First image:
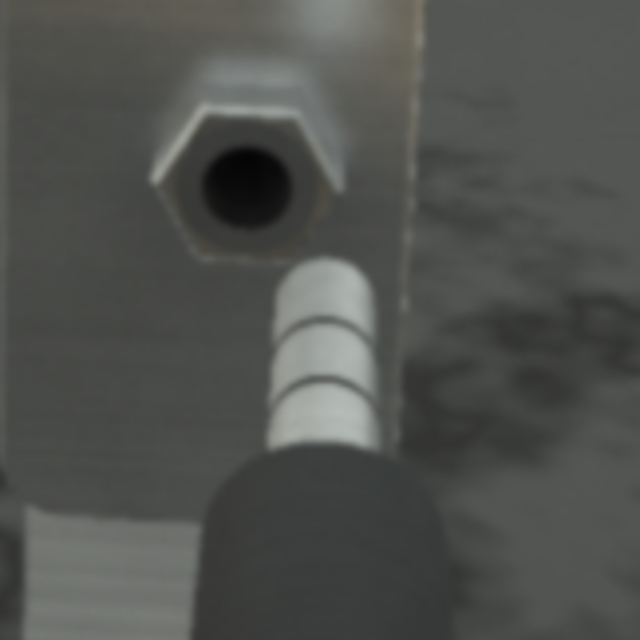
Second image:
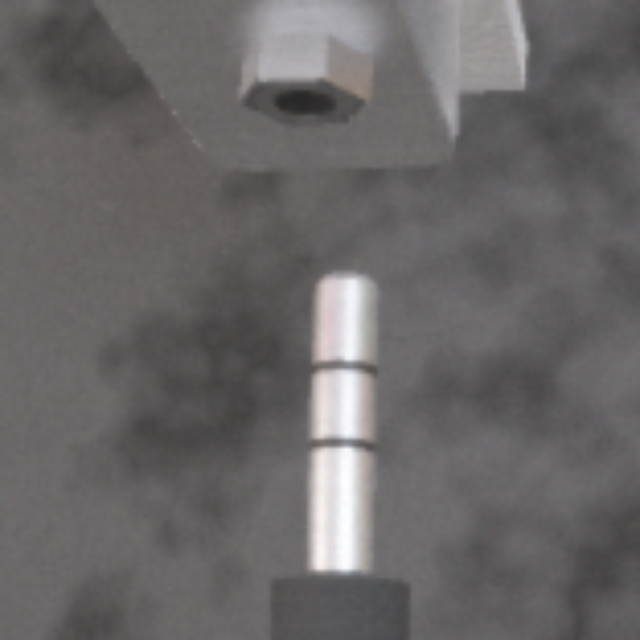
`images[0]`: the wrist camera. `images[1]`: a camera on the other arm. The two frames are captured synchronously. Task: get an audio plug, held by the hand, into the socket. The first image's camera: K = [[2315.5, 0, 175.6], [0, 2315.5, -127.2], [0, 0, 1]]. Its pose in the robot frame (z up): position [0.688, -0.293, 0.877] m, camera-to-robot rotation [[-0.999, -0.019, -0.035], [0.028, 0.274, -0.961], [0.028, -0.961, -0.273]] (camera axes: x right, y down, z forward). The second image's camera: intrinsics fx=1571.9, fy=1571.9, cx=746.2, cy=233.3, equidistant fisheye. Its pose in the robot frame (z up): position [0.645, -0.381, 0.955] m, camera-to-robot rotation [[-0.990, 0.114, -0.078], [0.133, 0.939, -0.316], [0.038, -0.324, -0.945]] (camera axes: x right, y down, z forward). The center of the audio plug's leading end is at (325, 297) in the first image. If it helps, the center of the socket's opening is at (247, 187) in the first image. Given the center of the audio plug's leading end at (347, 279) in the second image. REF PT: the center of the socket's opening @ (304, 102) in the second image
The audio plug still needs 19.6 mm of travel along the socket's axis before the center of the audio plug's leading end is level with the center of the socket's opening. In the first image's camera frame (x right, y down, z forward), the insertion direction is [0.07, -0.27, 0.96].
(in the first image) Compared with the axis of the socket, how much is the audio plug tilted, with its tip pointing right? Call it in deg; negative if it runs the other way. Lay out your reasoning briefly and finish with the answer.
Tip at (325, 297)
30 mm back along its center line: (323, 550)
If it were straight, that would be at (323, 550)
The difference has a component of 0.0 px right
At about 18.93 px/mm, that's 0.0 / 18.93 = 0.0 mm
Its rear end leans asin(0.0 / 30) = 0° that way
Answer: 0
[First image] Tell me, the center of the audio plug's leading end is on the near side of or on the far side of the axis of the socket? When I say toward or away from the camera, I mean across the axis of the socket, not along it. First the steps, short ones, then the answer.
The first image: tip at (325, 297), socket at (247, 187)
The second image: tip at (347, 279), socket at (304, 102)
Let g be the gap along the axis, d the offset away from the first image's camera, and s the offset to the right in the first image
s ≈ 5.8 mm
In the first image it looks 6.6 mm out along the axis: 0.4 g + 0.92 d - 0.04 s = 6.6
In the second image it looks 17.0 mm out along the axis: 0.92 g + 0.38 d - 0.1 s = 17.0
Solving: g = 19.6 mm, d = -1.1 mm
Answer: near side
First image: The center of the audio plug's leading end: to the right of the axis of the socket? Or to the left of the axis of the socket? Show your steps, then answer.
Tip at (325, 297), socket at (247, 187)
Gap along the axis ≈ 19.6 mm
Pushed straight in, it lands at (326, 178)
Its miss has a component of 78.6 px right
Scale that way ≈ 13.59 px/mm
Offset = 78.6 / 13.59 = 5.8 mm
Answer: right
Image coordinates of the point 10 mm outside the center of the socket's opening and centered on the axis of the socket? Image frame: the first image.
(242, 245)
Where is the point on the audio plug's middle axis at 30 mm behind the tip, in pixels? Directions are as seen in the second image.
(340, 583)
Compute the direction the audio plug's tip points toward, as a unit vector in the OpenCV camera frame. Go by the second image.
[-0.04, -0.95, 0.32]
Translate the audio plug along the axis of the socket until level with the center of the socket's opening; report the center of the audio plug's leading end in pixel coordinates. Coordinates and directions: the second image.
(356, 96)
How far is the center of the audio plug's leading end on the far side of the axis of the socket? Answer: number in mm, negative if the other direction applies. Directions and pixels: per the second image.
-2.4
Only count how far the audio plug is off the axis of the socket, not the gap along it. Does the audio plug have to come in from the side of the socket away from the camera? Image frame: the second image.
No
